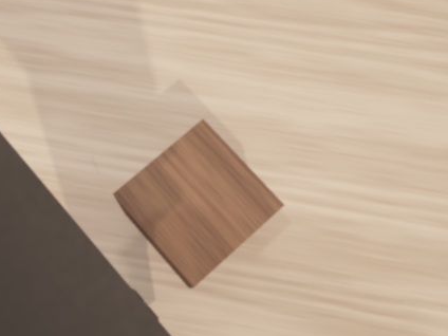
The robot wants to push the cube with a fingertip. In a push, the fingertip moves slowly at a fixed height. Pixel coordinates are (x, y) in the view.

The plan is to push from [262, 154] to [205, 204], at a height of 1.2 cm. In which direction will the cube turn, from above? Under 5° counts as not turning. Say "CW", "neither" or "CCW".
neither
